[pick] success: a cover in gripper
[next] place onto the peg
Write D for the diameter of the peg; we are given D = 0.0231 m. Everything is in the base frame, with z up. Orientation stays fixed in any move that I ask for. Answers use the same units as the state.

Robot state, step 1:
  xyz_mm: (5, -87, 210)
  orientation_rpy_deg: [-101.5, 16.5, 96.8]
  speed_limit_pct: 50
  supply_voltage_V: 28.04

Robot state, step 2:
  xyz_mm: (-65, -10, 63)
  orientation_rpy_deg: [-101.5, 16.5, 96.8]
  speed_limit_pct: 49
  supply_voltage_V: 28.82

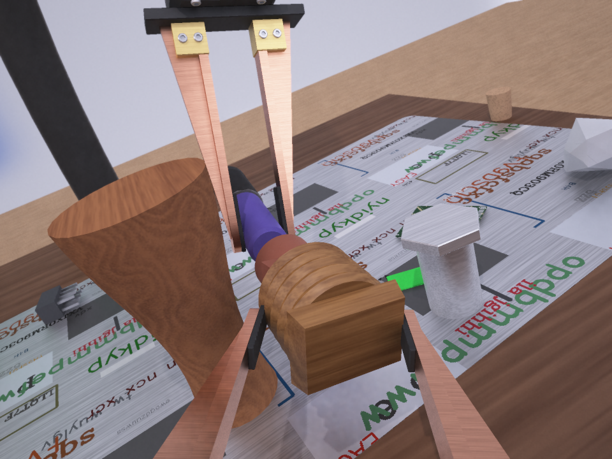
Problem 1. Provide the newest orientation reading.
[-101.5, 16.5, 96.8]
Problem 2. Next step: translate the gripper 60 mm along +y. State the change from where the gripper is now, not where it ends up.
(0, 60, 0)
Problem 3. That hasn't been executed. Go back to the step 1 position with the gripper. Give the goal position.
(5, -87, 210)
